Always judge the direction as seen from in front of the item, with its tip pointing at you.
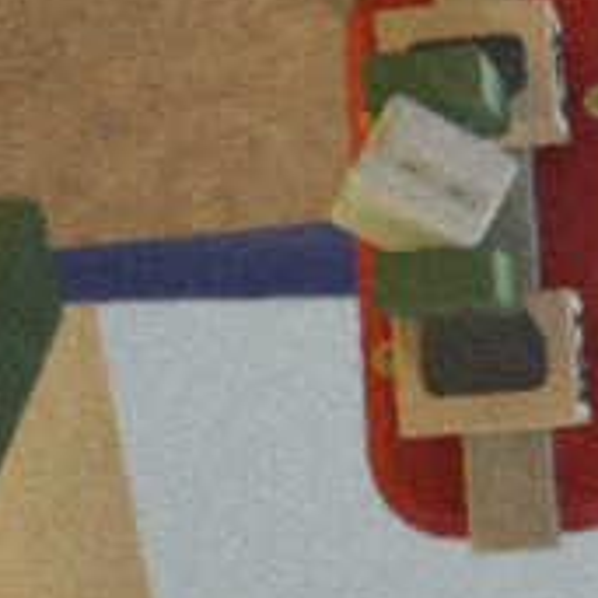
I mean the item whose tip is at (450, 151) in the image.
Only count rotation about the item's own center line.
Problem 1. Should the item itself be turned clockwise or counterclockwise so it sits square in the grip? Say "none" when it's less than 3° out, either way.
Counterclockwise
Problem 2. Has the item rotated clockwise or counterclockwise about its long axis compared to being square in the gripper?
Clockwise
